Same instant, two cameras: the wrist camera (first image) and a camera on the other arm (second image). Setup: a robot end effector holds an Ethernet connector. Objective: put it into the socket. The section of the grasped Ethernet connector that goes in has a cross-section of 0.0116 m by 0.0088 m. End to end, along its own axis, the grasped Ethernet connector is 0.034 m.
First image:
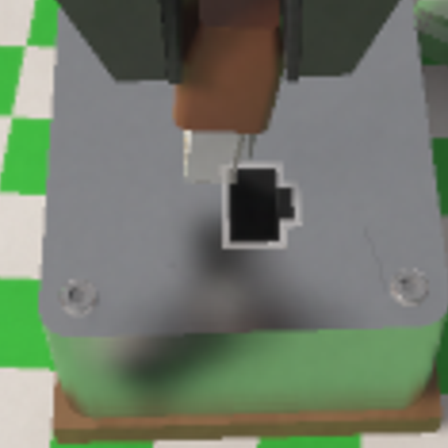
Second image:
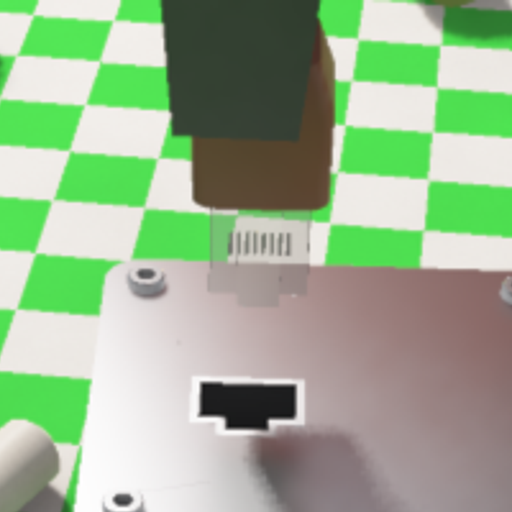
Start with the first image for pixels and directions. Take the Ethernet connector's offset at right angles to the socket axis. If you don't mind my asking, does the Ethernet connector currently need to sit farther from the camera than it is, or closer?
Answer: closer
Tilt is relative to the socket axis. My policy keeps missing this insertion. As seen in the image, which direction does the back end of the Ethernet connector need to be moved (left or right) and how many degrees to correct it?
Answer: Left, 8 degrees
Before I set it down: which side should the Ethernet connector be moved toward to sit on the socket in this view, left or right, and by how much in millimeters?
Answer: Right, 5.9 millimeters
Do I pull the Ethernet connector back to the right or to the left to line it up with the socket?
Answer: right
